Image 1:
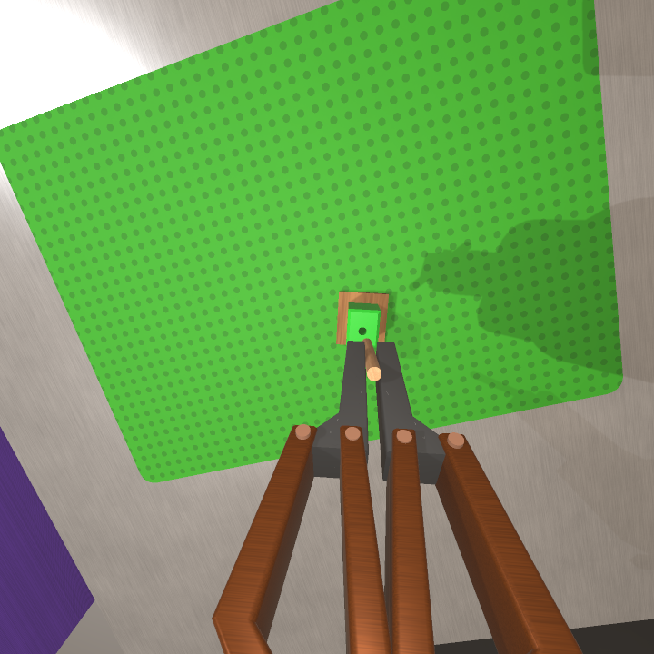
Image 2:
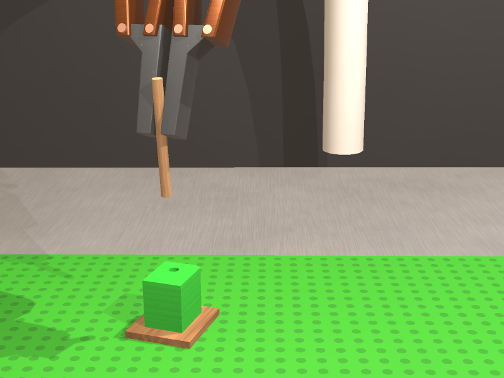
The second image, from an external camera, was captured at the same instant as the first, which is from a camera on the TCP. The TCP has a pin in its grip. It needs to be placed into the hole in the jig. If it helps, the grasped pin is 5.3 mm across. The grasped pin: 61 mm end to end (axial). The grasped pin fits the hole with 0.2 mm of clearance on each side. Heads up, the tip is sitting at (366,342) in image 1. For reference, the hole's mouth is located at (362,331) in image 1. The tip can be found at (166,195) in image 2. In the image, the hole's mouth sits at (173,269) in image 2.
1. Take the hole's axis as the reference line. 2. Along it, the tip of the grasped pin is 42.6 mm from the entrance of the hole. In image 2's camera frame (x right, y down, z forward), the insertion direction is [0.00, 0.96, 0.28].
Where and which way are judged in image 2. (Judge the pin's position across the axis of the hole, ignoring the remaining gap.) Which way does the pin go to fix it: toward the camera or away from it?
Away from the camera, 3.7 mm.

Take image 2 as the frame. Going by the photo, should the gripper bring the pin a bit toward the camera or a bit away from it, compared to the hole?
A bit away from the camera, 3.7 mm.

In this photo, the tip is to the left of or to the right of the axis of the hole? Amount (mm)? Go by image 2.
2.4 mm left

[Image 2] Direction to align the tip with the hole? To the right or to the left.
Right

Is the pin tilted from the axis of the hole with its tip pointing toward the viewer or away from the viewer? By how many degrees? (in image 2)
5° away

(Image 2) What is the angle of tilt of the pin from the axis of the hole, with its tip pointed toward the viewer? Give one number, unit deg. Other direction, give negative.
-5

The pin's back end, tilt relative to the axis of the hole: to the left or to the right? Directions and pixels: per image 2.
Left

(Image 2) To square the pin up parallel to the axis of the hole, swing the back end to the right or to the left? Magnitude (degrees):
2° right

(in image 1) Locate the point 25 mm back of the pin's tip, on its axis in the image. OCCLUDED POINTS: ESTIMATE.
(369,352)

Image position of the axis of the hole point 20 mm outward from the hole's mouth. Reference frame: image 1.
(363,339)

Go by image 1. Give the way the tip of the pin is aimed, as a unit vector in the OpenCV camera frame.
[0.08, -0.13, 0.99]

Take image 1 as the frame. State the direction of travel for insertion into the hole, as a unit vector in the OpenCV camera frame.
[0.07, -0.23, 0.97]

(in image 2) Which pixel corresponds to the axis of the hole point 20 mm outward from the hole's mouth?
(172,234)

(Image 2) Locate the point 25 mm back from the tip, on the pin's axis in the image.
(162,149)

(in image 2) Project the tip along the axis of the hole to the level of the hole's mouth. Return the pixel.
(169,272)

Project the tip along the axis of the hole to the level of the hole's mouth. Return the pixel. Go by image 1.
(363,325)

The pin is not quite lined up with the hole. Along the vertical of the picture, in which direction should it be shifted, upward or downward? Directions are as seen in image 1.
Downward

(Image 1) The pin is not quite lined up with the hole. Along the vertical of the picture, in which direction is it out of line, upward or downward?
Upward

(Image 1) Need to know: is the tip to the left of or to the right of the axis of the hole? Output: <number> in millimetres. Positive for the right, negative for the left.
0.7
